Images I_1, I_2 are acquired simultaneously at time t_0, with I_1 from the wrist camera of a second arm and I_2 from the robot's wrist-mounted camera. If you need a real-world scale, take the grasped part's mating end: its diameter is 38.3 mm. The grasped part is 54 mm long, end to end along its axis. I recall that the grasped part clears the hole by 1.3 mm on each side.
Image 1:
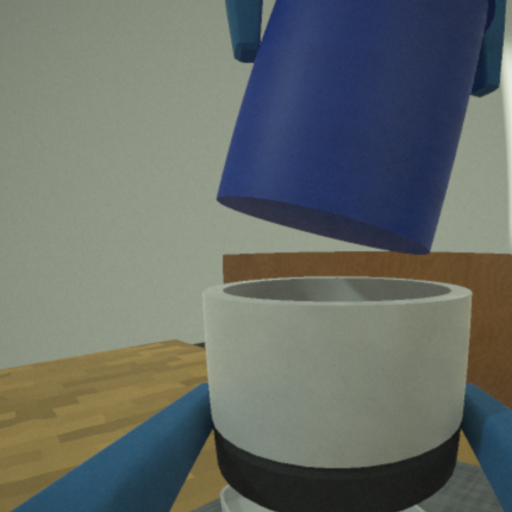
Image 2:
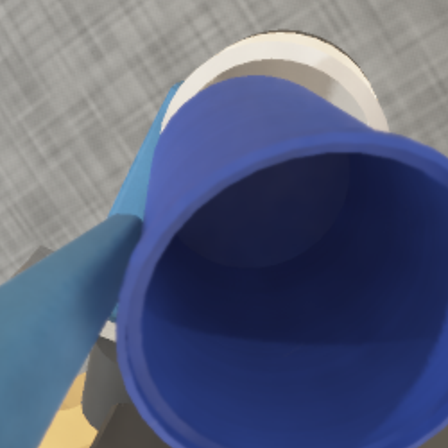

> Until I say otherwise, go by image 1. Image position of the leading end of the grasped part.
[322, 226]

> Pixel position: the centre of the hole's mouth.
[337, 286]

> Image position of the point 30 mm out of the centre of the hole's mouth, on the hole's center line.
[337, 123]

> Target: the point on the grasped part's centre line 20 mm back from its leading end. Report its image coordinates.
[350, 123]

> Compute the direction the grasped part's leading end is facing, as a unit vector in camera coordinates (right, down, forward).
[-0.25, 0.96, 0.11]

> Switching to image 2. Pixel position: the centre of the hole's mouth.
[273, 160]

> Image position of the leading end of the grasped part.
[254, 177]

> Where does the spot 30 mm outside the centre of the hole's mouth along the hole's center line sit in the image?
[258, 214]

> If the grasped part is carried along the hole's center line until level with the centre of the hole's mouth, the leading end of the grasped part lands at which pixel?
[260, 161]

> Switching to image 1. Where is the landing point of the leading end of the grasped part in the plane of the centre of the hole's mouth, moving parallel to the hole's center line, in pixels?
[322, 287]

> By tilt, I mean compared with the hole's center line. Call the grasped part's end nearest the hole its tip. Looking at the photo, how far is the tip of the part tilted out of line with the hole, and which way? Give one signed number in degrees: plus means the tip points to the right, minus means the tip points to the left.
-14°

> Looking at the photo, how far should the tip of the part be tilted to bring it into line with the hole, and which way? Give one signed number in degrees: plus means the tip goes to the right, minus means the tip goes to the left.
14°

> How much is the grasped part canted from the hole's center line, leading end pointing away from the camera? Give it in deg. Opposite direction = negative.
-4

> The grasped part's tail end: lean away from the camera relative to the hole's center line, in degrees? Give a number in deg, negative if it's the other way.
4

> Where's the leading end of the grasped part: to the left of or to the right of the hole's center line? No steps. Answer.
left

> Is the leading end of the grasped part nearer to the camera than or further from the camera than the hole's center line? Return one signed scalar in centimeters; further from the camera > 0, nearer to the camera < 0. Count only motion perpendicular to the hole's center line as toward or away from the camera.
-0.12
